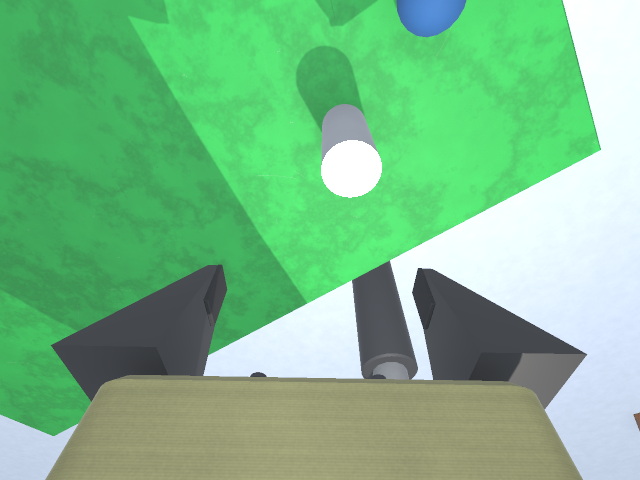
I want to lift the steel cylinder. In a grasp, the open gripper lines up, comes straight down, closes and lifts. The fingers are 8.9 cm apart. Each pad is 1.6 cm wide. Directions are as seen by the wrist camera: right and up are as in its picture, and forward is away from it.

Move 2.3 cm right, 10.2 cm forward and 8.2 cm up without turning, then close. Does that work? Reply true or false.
true
